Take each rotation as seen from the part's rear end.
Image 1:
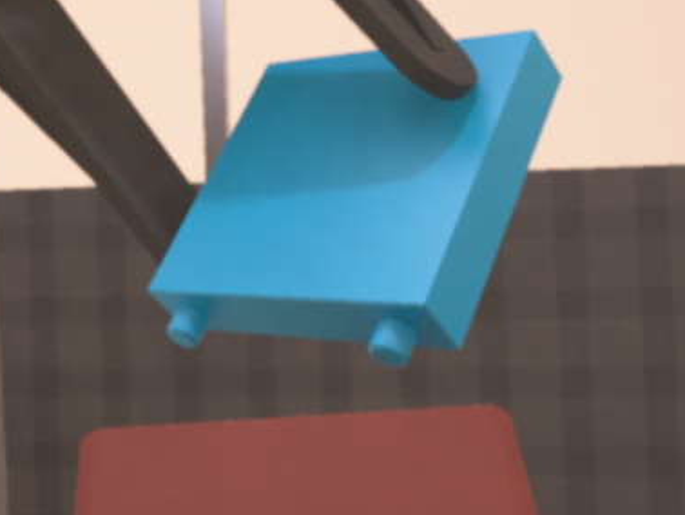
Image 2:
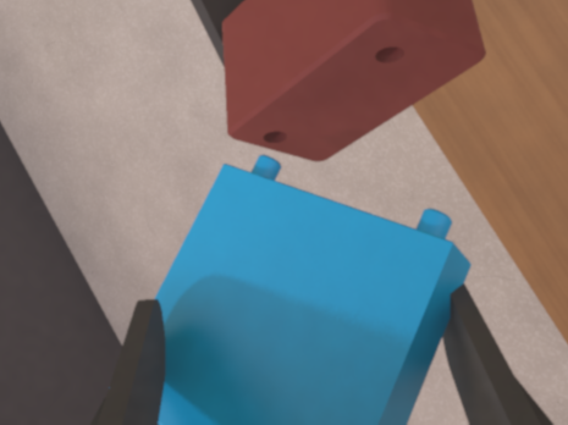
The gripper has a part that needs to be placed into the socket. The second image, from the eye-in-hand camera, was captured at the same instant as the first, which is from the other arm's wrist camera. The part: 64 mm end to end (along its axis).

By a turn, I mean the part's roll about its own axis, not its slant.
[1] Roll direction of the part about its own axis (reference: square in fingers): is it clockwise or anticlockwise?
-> anticlockwise
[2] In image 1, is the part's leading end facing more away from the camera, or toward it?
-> toward
